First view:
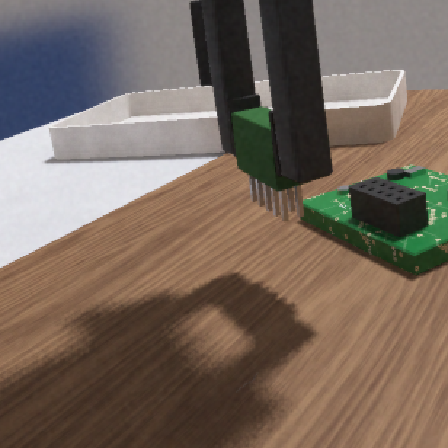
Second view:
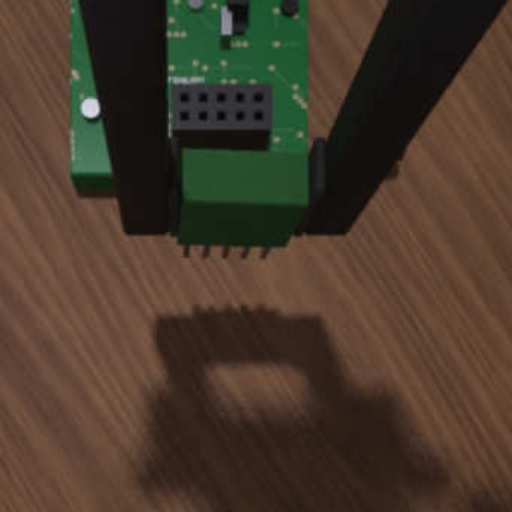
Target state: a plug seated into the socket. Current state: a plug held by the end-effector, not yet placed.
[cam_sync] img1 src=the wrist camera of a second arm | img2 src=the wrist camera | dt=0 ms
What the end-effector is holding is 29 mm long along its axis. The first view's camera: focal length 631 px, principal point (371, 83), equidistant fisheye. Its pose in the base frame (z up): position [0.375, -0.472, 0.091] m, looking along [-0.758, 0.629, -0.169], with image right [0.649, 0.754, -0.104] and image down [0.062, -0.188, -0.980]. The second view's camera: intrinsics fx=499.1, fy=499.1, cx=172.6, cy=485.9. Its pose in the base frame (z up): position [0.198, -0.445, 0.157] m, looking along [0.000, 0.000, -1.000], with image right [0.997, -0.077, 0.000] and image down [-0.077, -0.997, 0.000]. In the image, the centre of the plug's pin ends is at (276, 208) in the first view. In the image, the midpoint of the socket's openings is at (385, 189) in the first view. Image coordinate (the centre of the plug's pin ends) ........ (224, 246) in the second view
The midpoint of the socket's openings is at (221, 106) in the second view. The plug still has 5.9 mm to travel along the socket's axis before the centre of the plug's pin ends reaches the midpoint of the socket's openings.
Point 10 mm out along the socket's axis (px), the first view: (382, 161)
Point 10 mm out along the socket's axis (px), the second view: (225, 76)
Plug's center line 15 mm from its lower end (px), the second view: (234, 214)
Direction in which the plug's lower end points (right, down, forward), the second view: [-0.05, 0.02, 1.00]
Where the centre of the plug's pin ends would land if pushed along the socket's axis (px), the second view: (222, 256)
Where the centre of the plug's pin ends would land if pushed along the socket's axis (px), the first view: (279, 226)
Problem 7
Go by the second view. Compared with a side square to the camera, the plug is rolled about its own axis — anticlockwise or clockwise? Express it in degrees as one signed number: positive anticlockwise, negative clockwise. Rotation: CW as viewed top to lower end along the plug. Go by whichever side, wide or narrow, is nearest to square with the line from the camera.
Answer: 17
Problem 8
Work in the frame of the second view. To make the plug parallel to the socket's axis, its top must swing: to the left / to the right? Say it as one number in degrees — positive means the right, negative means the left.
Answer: -3
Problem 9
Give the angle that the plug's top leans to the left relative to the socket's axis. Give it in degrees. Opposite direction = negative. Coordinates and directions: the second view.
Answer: -3
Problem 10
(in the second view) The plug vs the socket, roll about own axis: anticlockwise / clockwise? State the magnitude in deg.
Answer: 0°
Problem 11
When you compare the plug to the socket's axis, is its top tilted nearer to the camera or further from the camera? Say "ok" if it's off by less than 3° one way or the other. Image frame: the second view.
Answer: ok
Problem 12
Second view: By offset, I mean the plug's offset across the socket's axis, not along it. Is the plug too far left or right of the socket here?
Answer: right
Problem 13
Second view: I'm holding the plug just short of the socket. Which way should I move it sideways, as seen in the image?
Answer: Left.
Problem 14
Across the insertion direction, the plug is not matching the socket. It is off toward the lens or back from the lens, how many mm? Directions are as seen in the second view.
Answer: Toward the lens, 40.7 mm.
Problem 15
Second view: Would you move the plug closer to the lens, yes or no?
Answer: No
